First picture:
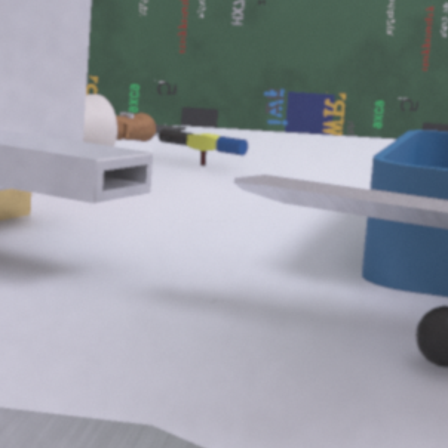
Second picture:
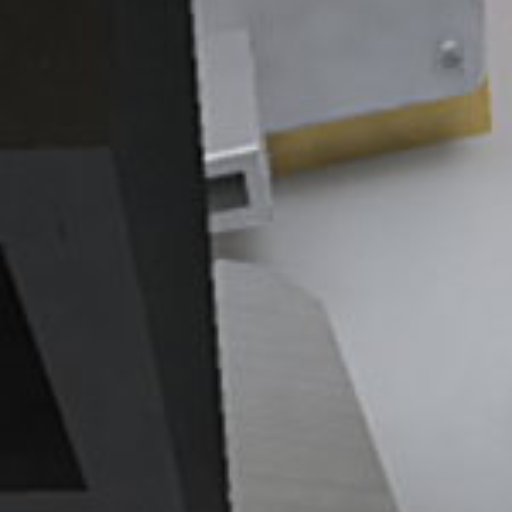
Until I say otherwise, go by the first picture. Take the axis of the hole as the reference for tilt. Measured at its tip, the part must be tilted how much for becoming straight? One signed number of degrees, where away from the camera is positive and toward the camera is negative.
+5°
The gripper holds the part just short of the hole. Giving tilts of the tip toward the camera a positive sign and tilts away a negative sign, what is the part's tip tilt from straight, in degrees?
+5°
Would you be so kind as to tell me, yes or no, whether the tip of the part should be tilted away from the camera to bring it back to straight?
Yes
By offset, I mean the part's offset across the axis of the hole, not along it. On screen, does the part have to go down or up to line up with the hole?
Down
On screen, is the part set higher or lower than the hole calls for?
higher
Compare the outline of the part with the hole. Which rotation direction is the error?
Clockwise
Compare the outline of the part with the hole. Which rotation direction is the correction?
Counterclockwise
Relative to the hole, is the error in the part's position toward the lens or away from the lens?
Away from the lens
